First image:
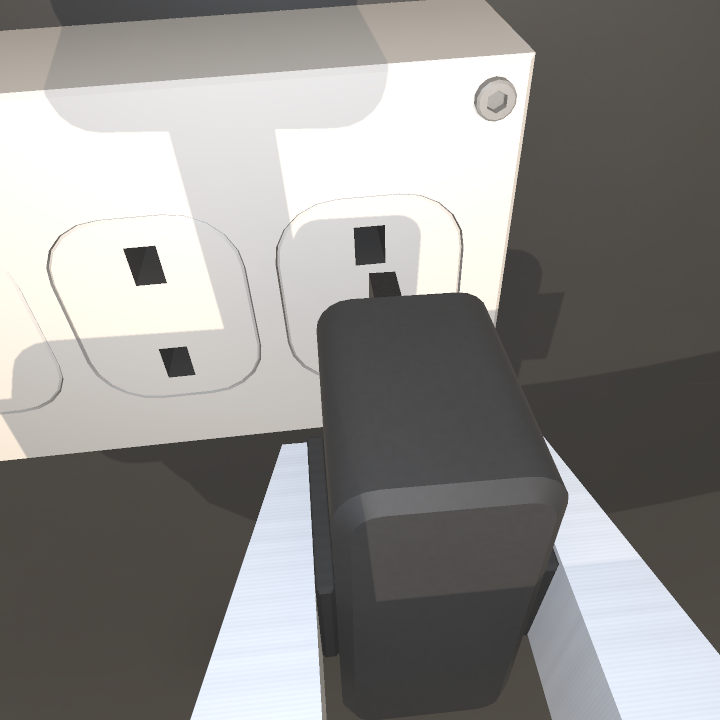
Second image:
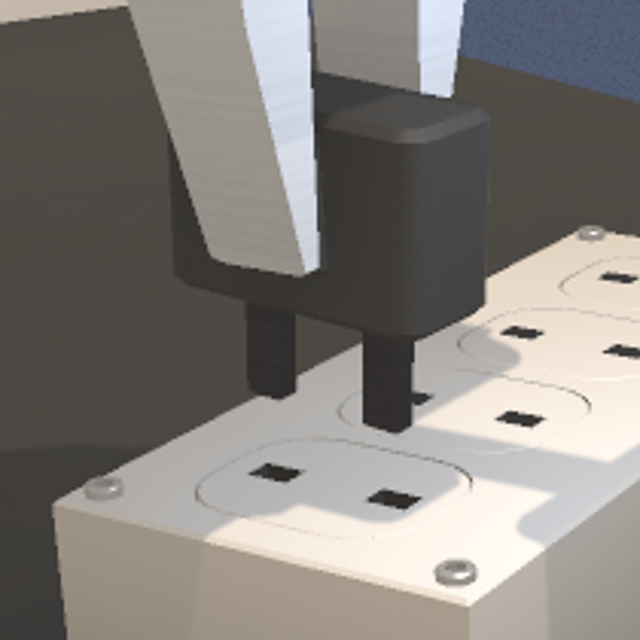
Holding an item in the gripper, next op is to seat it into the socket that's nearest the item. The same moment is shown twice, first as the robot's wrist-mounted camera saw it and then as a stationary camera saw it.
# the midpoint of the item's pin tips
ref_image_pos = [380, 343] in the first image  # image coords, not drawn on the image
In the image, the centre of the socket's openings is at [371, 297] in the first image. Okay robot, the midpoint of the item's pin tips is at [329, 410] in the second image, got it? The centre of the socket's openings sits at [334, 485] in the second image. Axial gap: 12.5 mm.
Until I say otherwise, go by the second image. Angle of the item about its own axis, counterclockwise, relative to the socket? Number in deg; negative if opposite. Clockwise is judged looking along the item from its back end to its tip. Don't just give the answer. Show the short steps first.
Across its tip, its midline runs from [256, 389] to [405, 432]
Matched to the socket, that would run from [254, 390] to [407, 431]
So it's rolled about 2° clockwise
=> -2
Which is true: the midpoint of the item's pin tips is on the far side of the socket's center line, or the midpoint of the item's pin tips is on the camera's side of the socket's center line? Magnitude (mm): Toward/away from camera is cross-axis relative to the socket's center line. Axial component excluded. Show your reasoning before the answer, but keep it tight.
The second image: tip at [329, 410], socket at [334, 485]
The first image: tip at [380, 343], socket at [371, 297]
Let g be the gap along the axis, d the offset away from the second image's camera, and s the offset to the right in the second image
s ≈ 0.0 mm
In the second image it looks 11.5 mm out along the axis: 0.92 g + 0.39 d = 11.5
In the first image it looks 0.0 mm across the axis (right is positive): -0.87 d - 0.49 s = 0.0
Solving: g = 12.5 mm, d = 0.0 mm
=> 0.0 mm
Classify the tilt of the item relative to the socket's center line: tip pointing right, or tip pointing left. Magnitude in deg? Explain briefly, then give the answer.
Tip at [329, 410]
30 mm back along its center line: [327, 222]
If it were straight, that would be at [318, 220]
The difference has a component of 9.1 px right
At about 6.89 px/mm, that's 9.1 / 6.89 = 1.3 mm
Its back end leans asin(1.3 / 30) = 2° that way, so its tip points left
=> left, 2°
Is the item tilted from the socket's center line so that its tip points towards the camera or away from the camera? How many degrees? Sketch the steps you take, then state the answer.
Tip at [329, 410]
30 mm back along its center line: [327, 222]
If it were straight, that would be at [318, 220]
The difference has a component of 1.7 px towards the camera
At about 1.91 px/mm, that's 1.7 / 1.91 = 0.9 mm
Its back end leans asin(0.9 / 30) = 2° that way, so its tip points away from the camera
=> away, 2°
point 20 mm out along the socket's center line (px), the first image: [386, 374]
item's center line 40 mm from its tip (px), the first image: [422, 555]
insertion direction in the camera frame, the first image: [-0.10, -0.68, 0.73]
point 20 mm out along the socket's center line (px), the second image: [327, 364]
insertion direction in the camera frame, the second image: [0.00, 0.93, 0.37]
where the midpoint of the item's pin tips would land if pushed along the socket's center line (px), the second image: [333, 485]
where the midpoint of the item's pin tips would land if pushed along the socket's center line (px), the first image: [371, 297]
